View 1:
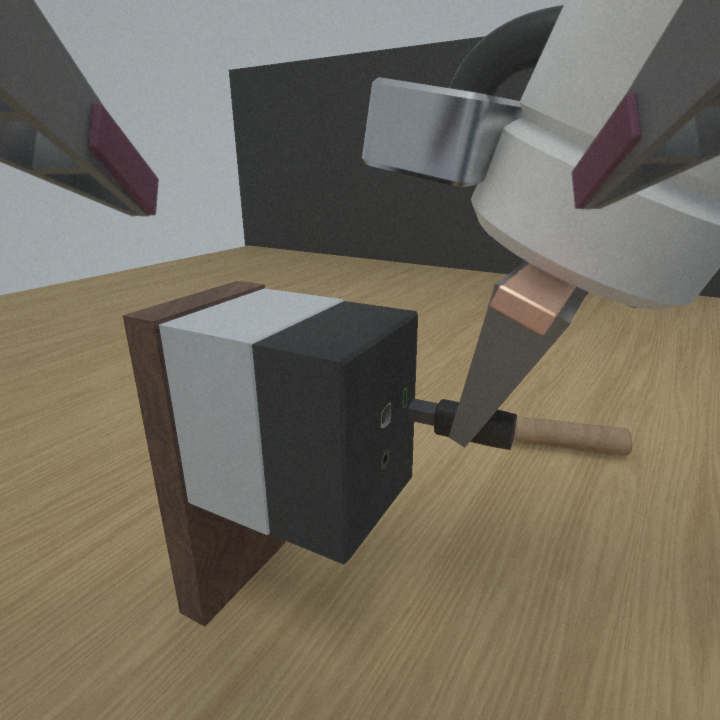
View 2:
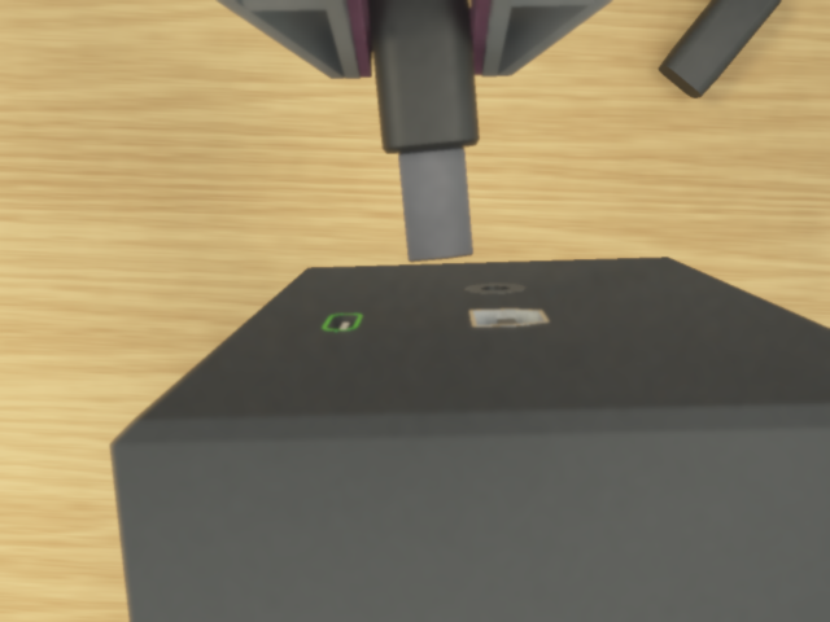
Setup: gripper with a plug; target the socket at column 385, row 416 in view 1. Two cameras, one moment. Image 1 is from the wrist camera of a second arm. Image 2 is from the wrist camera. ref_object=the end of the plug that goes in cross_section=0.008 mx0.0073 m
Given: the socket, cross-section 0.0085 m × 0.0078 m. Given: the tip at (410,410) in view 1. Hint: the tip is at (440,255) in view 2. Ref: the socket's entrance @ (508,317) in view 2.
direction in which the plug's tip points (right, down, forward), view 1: [-0.91, -0.16, 0.39]
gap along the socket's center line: 8 mm
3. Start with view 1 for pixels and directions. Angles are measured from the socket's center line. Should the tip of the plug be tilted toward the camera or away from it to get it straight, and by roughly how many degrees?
Away from the camera, 3.2°
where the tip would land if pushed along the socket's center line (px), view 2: (442,320)
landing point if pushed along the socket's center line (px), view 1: (393,406)
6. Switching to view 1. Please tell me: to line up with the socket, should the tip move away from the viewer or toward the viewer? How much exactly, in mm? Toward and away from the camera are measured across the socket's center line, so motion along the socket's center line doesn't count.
6 mm toward
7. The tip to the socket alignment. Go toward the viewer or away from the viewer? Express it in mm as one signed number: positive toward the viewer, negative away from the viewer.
+6
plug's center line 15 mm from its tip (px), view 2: (428,122)
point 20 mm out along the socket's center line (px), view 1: (431,427)
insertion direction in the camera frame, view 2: [0.03, 0.98, 0.19]
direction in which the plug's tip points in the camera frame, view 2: [0.09, 0.98, 0.18]
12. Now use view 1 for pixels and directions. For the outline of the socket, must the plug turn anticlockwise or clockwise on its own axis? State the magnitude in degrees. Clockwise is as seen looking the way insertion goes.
0.5 degrees clockwise
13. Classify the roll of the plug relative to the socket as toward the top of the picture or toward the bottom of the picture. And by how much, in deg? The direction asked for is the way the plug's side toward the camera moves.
0.5 degrees down
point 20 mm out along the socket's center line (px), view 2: (506,144)
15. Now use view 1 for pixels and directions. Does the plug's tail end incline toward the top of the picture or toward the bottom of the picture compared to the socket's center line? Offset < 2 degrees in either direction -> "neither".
neither
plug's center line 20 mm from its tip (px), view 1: (457,420)
